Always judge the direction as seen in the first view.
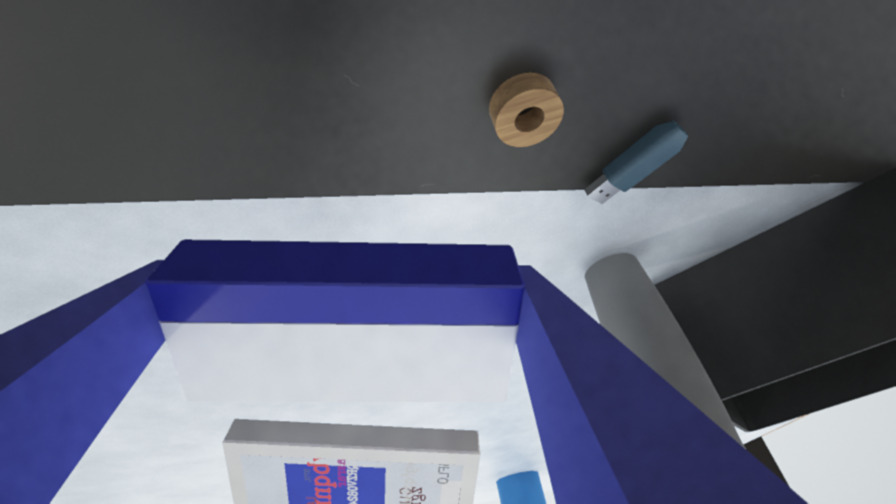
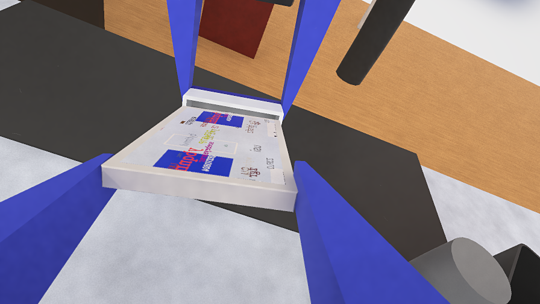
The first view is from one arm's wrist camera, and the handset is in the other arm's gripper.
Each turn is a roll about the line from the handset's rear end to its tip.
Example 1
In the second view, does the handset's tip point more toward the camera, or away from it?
Away

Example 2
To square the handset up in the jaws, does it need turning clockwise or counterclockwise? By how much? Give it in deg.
Clockwise, 6 deg
